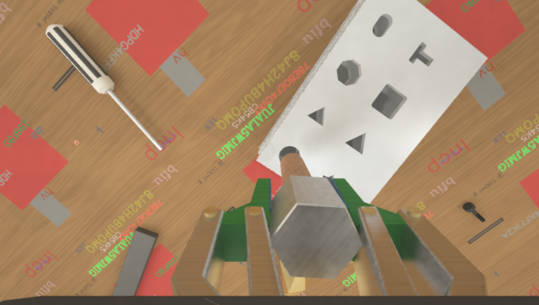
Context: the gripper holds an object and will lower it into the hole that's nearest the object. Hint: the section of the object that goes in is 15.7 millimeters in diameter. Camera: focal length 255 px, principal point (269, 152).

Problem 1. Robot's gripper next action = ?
It's lined up and straight, so guide it straight in.
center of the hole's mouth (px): (289, 156)
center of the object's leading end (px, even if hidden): (291, 164)
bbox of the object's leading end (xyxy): [282, 154, 301, 173]
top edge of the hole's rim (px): (289, 146)
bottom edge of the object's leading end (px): (291, 173)
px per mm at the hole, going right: 1.4
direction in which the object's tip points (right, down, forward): [0.00, -0.22, 0.98]
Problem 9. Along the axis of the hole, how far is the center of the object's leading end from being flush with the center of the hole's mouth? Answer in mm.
Hard to tell when looking along the axis: about 12 to 32 mm. A side view would settle it.
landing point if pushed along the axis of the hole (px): (289, 156)
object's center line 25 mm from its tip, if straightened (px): (295, 175)
